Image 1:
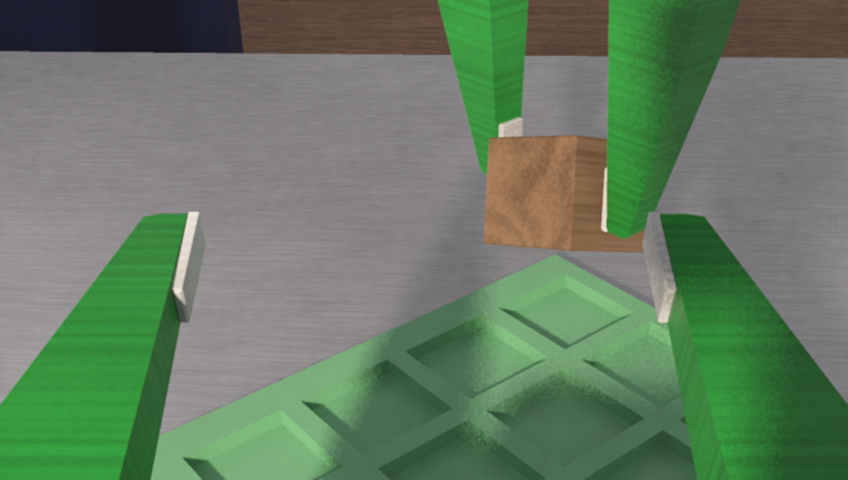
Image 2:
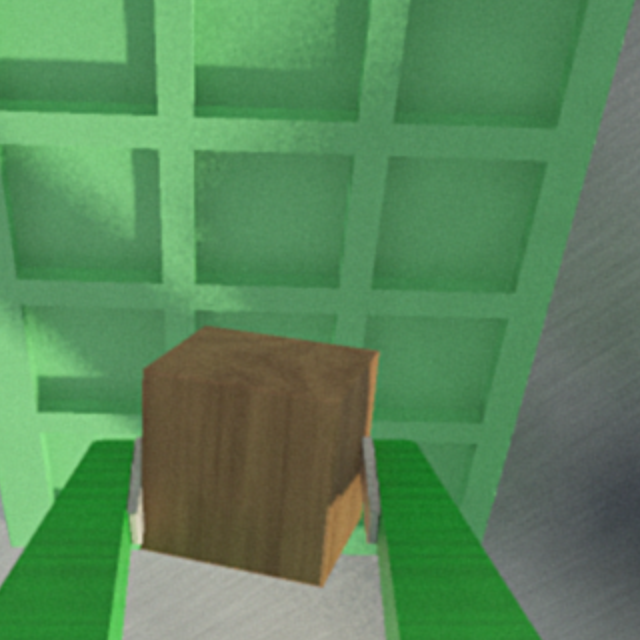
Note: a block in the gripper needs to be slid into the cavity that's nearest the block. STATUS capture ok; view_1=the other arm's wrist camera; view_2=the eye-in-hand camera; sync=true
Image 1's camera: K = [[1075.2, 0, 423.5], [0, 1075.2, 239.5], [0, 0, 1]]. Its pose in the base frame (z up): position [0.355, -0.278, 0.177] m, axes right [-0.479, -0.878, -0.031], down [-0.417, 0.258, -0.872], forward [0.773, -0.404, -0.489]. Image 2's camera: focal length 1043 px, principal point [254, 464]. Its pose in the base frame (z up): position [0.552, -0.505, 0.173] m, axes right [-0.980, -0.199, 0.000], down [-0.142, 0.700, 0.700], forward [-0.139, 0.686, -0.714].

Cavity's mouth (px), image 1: [564, 414]
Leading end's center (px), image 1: [565, 248]
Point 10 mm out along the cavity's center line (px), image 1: [565, 382]
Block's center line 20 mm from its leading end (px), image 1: [570, 159]
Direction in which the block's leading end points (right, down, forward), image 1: [-0.05, 1.00, 0.02]
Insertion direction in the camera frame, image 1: [0.03, 0.87, 0.49]
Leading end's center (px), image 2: [284, 421]
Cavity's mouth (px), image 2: [270, 223]
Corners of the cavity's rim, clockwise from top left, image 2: [193, 149], [354, 154], [340, 288], [194, 284]
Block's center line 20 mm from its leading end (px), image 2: [242, 469]
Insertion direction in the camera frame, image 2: [0.00, -0.70, 0.71]
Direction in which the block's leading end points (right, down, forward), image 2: [0.31, -0.36, 0.88]
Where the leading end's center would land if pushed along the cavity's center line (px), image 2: [279, 240]
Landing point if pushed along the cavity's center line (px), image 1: [559, 423]
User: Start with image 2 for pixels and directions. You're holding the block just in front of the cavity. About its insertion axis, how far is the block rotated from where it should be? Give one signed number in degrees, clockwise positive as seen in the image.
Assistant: -2°
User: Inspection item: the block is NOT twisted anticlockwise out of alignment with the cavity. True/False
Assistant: False
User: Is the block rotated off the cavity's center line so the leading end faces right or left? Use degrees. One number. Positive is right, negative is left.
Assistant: 17
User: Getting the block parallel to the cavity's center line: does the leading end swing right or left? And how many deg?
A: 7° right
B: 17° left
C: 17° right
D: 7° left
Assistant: B
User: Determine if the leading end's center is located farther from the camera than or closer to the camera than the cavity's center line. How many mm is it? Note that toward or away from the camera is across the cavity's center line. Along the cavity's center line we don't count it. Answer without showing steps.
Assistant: Farther, 3.7 mm
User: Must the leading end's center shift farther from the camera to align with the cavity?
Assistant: No
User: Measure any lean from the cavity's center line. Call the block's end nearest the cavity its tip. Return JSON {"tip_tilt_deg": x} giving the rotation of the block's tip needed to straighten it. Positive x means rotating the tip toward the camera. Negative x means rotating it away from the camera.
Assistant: {"tip_tilt_deg": 23}
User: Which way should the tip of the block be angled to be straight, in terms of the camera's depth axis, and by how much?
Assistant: Toward the camera, 23°
